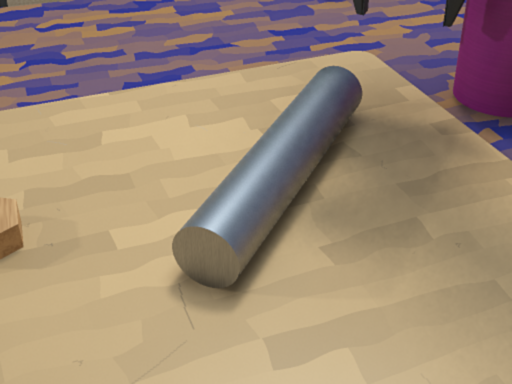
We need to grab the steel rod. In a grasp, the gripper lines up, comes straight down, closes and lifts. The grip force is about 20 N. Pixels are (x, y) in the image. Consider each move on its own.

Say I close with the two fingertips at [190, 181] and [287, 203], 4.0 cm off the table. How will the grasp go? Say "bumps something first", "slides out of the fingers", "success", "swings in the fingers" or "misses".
misses

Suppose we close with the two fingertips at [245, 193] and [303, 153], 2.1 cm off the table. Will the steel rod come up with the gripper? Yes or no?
No
